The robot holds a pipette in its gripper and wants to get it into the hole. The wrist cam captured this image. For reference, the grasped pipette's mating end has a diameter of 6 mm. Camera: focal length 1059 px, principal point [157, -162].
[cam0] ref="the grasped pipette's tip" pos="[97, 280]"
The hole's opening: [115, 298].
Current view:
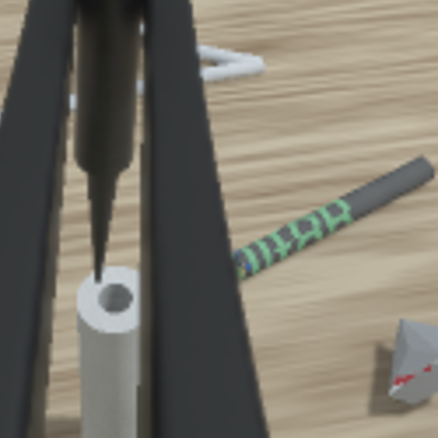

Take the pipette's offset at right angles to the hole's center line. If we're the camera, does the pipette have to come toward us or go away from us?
away from us
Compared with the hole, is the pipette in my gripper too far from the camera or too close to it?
It's too close to the camera.
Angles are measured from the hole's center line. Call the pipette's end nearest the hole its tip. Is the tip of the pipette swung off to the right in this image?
No.
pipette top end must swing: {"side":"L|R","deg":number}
{"side":"L","deg":3}
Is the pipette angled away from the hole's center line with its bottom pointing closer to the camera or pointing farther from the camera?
farther
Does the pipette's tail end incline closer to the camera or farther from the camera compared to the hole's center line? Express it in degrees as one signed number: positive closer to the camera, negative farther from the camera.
2
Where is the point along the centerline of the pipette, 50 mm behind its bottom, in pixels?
[107, 74]
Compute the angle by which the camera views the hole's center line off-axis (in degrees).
37 degrees
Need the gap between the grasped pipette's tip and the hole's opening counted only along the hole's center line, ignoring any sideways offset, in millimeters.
8 mm
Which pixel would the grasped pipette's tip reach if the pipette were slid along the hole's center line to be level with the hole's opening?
[98, 310]
